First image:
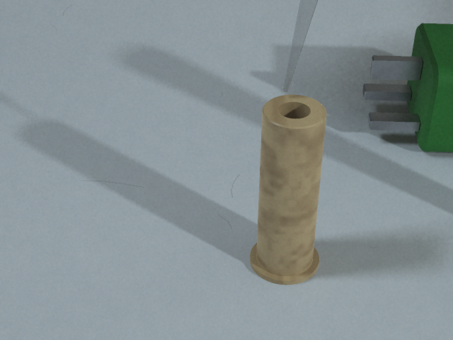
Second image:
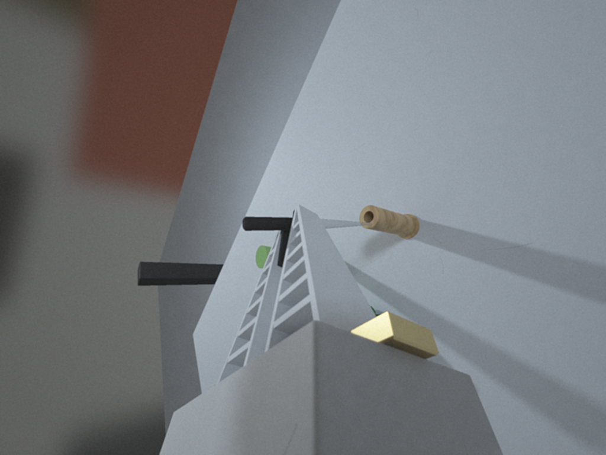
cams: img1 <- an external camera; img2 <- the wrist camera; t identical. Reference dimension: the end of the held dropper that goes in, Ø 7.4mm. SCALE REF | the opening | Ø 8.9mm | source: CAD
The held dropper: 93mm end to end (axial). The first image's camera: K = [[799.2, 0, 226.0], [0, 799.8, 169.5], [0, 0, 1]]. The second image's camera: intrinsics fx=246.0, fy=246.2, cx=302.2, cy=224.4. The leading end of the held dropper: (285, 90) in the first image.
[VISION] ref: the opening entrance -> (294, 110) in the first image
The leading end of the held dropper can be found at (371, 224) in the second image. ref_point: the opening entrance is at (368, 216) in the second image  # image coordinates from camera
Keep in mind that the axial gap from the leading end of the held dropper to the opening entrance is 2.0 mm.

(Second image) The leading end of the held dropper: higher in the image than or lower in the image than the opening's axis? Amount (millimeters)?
lower, 4 mm
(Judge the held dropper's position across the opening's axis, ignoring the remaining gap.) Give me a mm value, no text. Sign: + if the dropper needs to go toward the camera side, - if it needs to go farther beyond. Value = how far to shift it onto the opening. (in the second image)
-6
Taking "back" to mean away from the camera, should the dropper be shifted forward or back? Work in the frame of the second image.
back
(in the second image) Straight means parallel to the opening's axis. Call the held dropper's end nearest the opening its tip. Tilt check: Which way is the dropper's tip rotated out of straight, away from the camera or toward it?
The tip is rotated 7° toward the camera.
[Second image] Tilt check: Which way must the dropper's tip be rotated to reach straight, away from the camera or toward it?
The tip must be rotated 7° away from the camera.
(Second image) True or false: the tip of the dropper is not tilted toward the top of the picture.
False
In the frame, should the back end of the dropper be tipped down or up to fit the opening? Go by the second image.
up
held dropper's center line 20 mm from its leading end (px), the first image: (302, 24)
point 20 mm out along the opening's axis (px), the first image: (299, 44)
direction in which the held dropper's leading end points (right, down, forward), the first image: [-0.19, 0.83, 0.52]
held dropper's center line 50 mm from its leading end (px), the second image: (312, 223)
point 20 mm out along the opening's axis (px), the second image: (350, 212)
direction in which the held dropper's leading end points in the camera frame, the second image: [0.86, 0.00, 0.50]
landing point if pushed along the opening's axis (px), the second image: (373, 224)
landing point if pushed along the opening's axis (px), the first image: (284, 97)
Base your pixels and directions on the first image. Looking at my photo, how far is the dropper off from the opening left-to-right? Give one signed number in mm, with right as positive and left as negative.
-3 mm
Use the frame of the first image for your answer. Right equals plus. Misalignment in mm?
-3 mm
